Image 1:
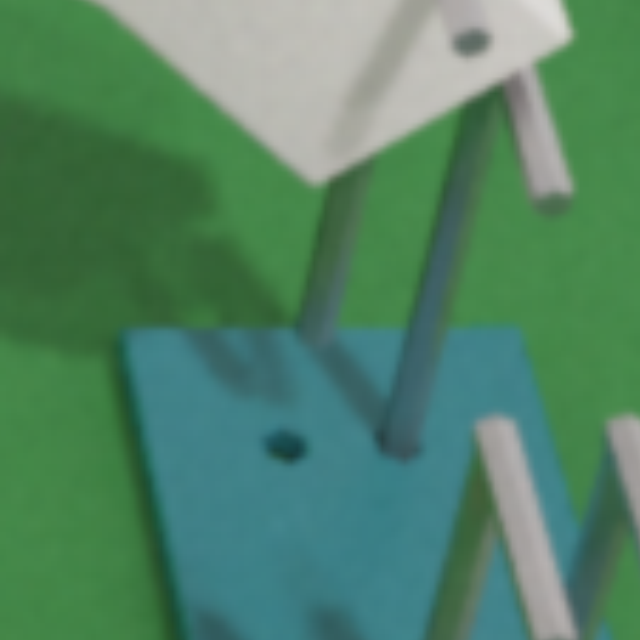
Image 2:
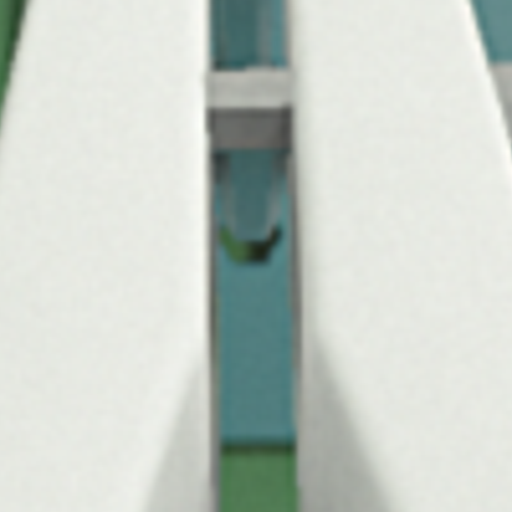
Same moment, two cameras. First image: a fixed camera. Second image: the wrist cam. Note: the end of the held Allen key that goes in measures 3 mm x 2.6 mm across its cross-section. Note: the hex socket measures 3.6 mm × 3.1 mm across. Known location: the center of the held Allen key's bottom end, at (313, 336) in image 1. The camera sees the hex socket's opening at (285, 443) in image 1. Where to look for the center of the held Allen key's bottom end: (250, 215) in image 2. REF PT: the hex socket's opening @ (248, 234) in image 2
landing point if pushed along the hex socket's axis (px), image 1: (288, 445)
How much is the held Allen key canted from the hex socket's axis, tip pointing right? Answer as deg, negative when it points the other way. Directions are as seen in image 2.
0
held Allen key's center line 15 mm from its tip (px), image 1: (345, 198)
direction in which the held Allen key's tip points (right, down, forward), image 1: [-0.05, 0.78, 0.62]
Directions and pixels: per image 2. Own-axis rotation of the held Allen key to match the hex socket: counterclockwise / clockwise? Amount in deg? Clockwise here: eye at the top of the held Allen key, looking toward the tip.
0°
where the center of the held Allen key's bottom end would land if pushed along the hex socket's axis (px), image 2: (251, 231)
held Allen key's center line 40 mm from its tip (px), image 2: (250, 135)
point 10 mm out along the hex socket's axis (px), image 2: (247, 221)
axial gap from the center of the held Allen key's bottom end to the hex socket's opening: 0.012 m
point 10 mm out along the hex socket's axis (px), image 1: (306, 356)
